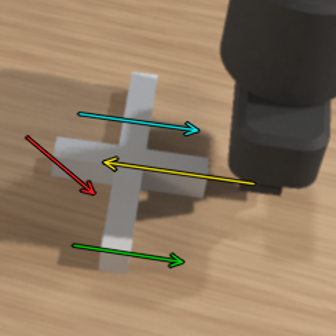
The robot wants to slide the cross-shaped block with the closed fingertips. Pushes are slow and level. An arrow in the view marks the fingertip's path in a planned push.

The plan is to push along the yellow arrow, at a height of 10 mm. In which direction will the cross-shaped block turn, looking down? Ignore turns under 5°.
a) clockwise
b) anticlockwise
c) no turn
c
